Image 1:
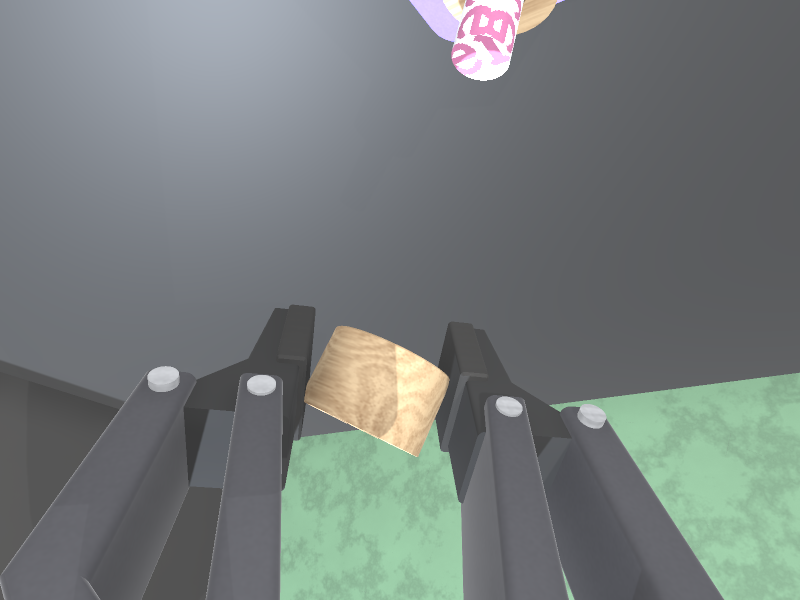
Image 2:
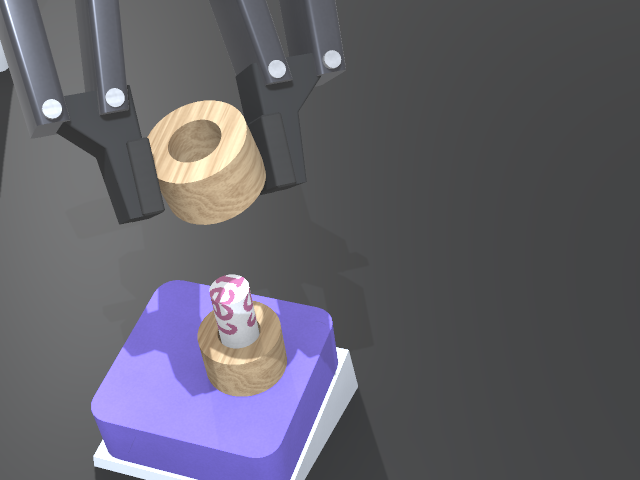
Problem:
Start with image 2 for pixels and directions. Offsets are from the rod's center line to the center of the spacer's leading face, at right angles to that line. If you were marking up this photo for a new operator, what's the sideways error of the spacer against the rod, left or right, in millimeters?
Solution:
Right, 3.1 mm

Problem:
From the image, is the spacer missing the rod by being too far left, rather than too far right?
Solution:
No

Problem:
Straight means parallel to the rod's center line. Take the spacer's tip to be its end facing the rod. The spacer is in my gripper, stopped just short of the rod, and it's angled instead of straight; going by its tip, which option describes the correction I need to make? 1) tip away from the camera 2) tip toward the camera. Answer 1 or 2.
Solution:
2

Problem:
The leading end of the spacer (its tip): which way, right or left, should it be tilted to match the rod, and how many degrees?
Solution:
Left, 10°

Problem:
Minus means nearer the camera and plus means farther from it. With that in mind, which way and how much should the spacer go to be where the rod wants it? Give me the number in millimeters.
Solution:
+20.6 mm

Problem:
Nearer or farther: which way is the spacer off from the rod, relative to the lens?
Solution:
Nearer

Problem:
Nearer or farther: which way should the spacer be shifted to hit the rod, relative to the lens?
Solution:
Farther
